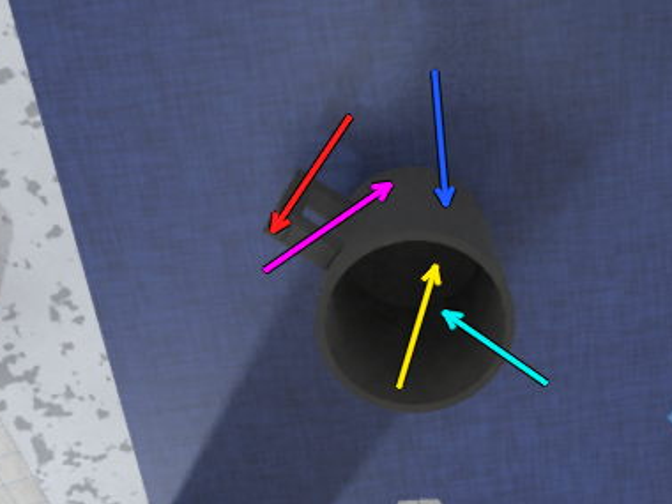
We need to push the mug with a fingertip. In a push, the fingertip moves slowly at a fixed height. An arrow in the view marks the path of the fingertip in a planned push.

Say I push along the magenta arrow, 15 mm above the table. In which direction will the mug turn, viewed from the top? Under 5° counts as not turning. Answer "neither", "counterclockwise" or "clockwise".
clockwise

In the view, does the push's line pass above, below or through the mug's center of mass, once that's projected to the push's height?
Above it

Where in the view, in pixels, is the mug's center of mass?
(401, 263)

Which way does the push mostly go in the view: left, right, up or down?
right
